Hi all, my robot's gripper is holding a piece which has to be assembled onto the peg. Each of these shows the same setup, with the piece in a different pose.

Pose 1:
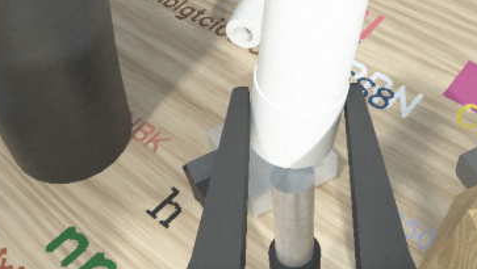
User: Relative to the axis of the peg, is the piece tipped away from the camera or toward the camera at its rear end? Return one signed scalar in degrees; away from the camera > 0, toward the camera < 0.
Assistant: 0

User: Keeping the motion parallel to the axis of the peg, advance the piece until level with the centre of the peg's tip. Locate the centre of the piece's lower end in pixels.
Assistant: (292, 165)

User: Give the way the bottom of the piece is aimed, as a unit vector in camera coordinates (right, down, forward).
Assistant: [-0.04, 0.74, 0.67]

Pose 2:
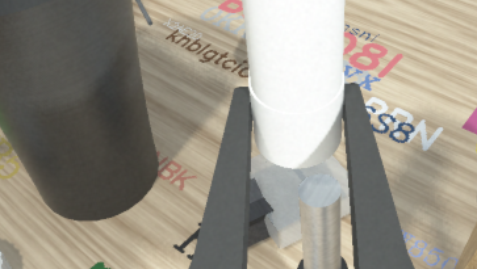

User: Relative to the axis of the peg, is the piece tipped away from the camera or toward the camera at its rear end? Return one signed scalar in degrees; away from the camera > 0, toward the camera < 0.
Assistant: -5

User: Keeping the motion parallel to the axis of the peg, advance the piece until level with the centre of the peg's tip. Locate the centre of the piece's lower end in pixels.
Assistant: (302, 190)

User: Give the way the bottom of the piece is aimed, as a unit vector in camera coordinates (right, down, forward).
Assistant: [0.11, 0.75, 0.66]

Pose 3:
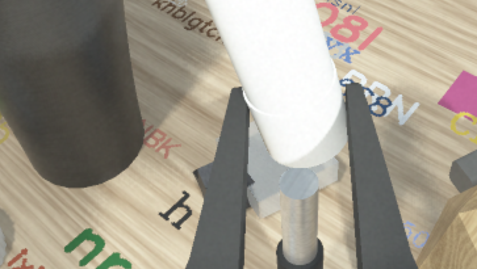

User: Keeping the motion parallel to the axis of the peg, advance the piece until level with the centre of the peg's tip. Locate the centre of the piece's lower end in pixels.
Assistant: (307, 204)

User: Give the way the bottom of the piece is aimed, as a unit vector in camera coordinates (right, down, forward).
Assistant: [0.31, 0.72, 0.62]

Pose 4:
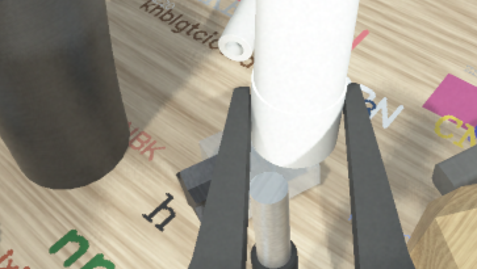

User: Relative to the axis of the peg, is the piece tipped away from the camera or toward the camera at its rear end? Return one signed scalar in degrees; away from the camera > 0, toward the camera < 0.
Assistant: -1

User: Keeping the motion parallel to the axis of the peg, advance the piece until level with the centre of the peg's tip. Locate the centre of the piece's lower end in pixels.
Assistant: (296, 207)

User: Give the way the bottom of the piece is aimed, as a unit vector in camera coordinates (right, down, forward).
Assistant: [0.02, 0.74, 0.67]

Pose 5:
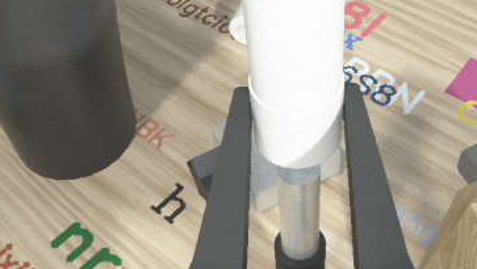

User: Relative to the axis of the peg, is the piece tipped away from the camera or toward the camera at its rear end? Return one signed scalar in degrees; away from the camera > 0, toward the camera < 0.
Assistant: 0

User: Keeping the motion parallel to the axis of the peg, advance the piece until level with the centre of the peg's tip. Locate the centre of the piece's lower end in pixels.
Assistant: (298, 167)

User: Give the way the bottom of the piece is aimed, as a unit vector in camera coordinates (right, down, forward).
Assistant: [0.11, 0.75, 0.66]

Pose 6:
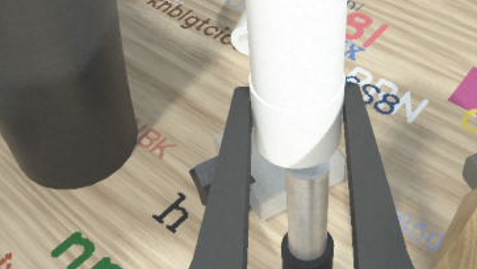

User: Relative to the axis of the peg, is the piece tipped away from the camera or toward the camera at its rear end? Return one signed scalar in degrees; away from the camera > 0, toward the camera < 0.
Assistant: -1

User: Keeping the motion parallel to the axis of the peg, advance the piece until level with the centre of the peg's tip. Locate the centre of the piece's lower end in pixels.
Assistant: (297, 162)

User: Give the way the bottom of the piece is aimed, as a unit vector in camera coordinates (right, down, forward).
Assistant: [0.09, 0.76, 0.64]

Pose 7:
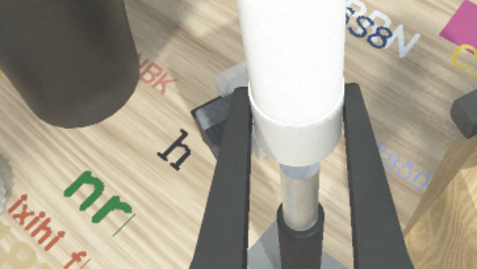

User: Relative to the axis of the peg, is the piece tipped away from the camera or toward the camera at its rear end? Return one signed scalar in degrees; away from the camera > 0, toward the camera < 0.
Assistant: 0

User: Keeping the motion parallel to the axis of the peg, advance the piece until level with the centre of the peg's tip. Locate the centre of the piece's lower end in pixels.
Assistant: (299, 171)

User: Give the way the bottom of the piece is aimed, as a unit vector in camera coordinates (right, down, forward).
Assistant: [0.13, 0.62, 0.77]

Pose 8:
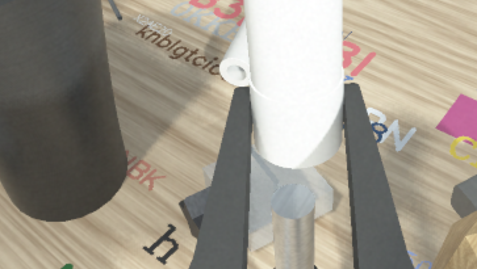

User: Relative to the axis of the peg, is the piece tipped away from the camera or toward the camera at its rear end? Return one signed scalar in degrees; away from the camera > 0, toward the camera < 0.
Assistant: +4

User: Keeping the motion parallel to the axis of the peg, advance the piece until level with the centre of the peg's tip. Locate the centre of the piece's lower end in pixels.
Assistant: (299, 188)

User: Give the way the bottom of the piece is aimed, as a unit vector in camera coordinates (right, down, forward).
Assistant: [0.10, 0.83, 0.54]
